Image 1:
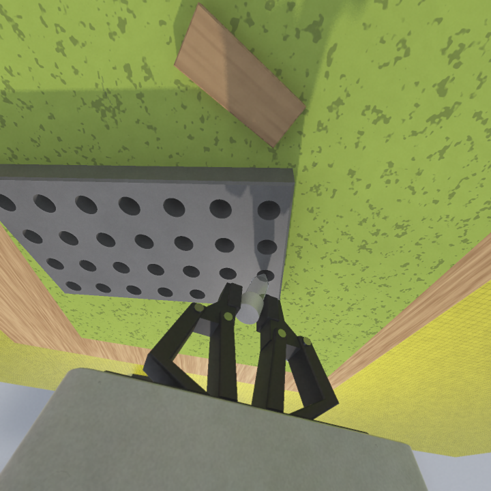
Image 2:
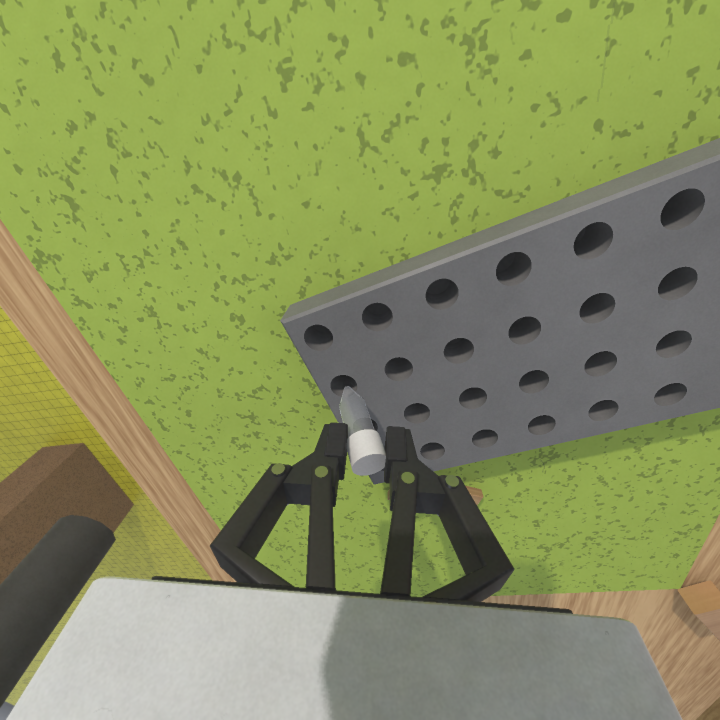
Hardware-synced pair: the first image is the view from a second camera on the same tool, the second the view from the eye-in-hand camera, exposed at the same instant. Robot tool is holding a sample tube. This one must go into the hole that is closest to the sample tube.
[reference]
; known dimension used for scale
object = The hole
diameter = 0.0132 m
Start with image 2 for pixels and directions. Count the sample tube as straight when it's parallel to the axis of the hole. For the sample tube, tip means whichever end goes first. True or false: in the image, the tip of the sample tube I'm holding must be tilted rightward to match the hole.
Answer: True
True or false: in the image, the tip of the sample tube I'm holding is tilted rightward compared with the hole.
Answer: False
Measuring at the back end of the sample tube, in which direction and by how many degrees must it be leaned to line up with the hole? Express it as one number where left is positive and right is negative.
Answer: +18.6°
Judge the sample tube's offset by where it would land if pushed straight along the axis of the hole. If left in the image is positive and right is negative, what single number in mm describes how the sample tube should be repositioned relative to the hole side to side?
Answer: +1.7 mm
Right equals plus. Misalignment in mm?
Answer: 1.7 mm
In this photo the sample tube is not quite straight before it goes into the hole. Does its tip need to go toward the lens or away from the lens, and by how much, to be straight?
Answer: Away from the lens, 7.6°
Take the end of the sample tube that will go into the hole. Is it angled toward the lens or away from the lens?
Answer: Toward the lens
